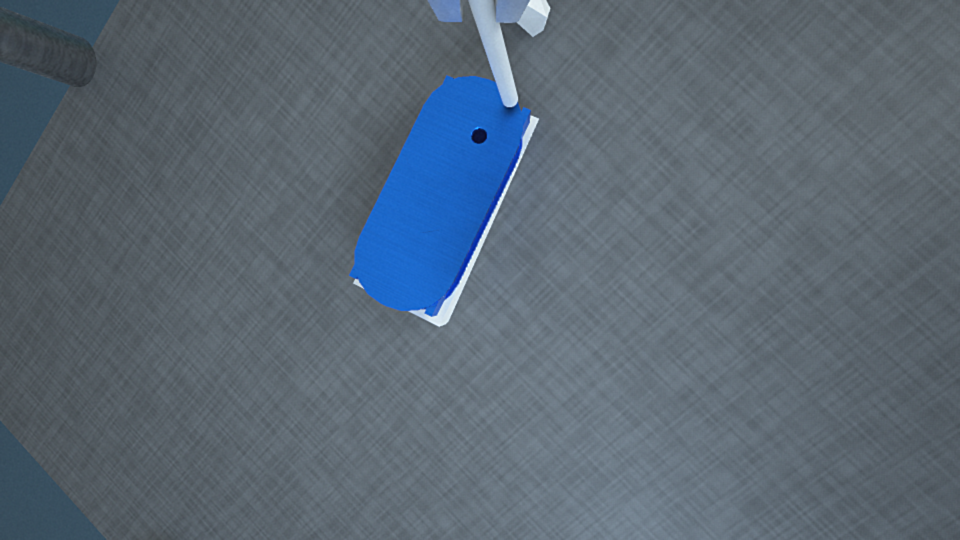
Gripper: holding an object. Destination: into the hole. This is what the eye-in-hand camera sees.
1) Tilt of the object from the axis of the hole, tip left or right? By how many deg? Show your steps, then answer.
Tip at (510, 100)
30 mm back along its center line: (495, 49)
If it were straight, that would be at (508, 44)
The difference has a component of 13.8 px left
At about 3.63 px/mm, that's 13.8 / 3.63 = 3.8 mm
Its back end leans asin(3.8 / 30) = 7° that way, so its tip points right
Final answer: Right, 7 degrees

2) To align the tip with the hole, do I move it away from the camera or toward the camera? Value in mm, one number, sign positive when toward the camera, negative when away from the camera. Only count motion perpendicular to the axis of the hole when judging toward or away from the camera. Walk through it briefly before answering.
Tip at (510, 100), hole at (479, 135)
Gap along the axis ≈ 2.4 mm
Pushed straight in, it lands at (510, 103)
Its miss has a component of 26.7 px away from the camera
Scale that way ≈ 2.66 px/mm
Offset = 26.7 / 2.66 = 10.0 mm
Final answer: 10.0

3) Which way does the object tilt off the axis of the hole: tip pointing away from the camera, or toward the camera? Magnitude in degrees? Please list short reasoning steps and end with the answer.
If it were straight, the object would be seen about 28° from end-on
It's seen about 27° from end-on
Its back end leans 28 - 27 = 1° toward the camera, so its tip points away from the camera
Final answer: Away, 1 degree

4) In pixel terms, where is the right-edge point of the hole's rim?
(486, 134)

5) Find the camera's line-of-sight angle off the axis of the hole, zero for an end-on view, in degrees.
24 degrees

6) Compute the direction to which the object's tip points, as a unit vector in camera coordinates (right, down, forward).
[0.22, 0.04, 0.98]
